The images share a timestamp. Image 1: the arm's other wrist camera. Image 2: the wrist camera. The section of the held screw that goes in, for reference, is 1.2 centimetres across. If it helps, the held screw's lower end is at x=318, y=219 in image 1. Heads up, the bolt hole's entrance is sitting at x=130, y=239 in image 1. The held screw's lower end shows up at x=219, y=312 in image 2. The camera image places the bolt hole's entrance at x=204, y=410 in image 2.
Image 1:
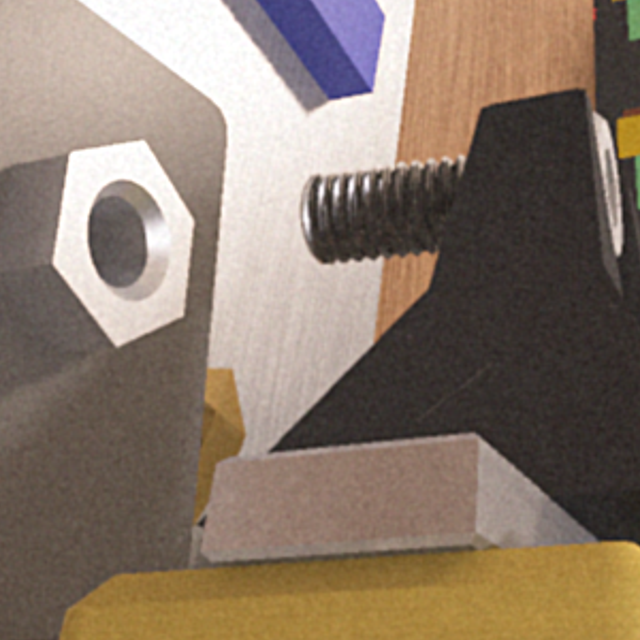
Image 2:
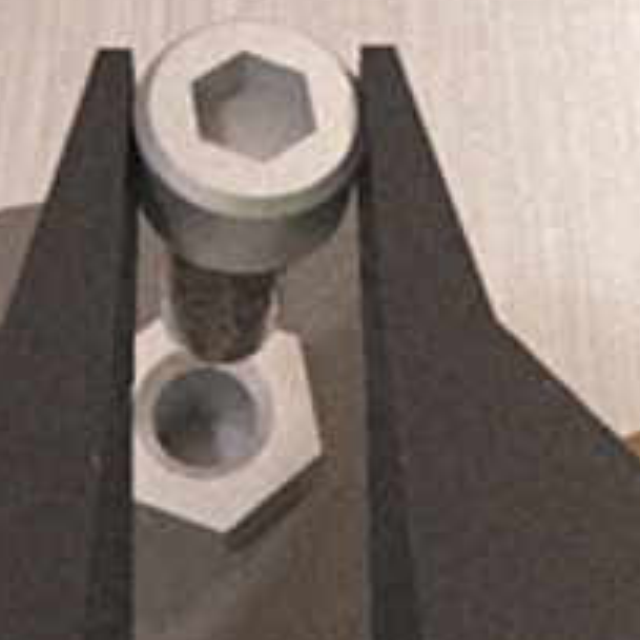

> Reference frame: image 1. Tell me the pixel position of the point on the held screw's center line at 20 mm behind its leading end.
x=471, y=202
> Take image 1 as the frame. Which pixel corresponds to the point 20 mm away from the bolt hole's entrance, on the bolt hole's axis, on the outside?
x=266, y=217
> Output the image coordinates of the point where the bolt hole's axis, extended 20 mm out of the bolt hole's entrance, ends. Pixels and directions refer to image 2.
x=198, y=337
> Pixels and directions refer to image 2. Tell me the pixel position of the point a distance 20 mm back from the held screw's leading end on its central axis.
x=235, y=214
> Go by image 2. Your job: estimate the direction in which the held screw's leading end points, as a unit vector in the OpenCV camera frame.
[-0.07, 0.54, 0.84]
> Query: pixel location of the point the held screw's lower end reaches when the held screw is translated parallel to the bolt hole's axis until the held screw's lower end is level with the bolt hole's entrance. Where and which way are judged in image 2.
x=224, y=410
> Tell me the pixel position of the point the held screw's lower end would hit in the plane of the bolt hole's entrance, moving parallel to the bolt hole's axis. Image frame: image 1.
x=141, y=248
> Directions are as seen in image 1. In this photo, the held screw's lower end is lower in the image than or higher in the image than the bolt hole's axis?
lower
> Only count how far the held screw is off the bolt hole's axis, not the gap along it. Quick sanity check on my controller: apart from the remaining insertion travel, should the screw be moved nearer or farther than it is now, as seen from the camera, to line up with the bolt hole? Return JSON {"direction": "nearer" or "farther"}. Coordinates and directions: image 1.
{"direction": "nearer"}
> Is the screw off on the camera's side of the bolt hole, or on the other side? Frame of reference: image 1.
the other side
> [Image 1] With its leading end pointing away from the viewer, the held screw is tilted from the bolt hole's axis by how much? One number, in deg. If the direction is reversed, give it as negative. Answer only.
-4.5
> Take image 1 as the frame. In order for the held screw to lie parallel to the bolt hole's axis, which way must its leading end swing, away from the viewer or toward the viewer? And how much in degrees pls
4.5° away
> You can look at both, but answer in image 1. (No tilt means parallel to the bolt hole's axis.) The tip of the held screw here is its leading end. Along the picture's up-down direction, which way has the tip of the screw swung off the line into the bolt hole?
Upward
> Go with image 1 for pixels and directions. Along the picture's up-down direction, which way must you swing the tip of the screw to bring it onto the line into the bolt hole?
Downward
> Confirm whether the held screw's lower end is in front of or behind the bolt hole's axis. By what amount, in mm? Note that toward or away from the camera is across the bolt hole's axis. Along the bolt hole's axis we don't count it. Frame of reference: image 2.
0.2 mm in front
